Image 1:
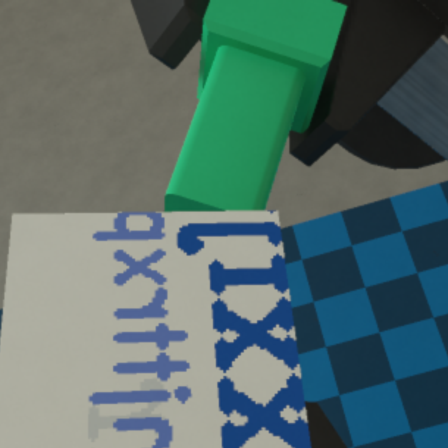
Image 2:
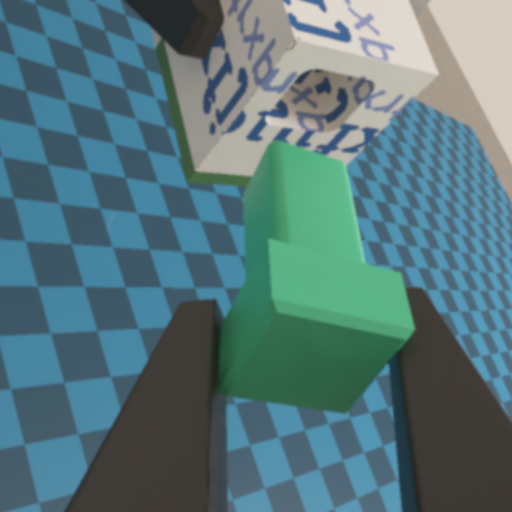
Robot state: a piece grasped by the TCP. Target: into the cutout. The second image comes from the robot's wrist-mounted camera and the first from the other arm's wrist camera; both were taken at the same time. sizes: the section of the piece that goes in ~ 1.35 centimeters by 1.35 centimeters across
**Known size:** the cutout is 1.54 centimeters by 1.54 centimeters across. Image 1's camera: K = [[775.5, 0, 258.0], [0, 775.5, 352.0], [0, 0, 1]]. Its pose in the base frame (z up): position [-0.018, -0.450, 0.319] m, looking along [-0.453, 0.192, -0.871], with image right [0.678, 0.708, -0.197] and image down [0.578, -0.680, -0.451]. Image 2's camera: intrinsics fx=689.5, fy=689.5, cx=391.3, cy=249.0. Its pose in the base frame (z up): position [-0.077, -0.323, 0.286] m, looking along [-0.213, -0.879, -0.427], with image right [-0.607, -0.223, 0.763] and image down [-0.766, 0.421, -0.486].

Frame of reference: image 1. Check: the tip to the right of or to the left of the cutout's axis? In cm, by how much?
0.57 cm right
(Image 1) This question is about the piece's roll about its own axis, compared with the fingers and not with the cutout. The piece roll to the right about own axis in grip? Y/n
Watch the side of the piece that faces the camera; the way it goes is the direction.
No
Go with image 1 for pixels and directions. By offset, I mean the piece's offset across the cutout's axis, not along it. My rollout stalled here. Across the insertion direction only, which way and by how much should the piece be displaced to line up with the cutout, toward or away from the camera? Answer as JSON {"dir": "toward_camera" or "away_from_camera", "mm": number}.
{"dir": "toward_camera", "mm": 5.7}
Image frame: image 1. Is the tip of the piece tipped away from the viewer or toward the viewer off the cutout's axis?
Away
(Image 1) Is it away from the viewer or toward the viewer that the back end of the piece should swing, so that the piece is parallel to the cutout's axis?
Away
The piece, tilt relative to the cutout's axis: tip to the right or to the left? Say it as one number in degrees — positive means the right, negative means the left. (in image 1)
-20.3
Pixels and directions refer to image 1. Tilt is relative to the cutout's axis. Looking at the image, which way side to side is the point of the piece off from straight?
Left
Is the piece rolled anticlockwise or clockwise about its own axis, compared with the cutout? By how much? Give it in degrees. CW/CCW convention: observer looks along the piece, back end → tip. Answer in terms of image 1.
3.9° anticlockwise
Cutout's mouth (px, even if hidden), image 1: [169, 278]
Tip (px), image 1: [209, 228]
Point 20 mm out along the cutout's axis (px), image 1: [164, 164]
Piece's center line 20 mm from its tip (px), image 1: [247, 113]
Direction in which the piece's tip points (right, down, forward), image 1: [-0.27, 0.91, -0.31]
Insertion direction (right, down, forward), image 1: [0.09, 0.85, -0.52]
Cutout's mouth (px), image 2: [320, 103]
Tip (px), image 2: [294, 182]
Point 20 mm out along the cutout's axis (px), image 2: [354, 205]
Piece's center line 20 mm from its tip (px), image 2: [304, 270]
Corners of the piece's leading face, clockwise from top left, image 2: [271, 137], [349, 163], [315, 222], [240, 201]
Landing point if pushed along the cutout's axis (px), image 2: [275, 117]
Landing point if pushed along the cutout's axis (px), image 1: [215, 301]
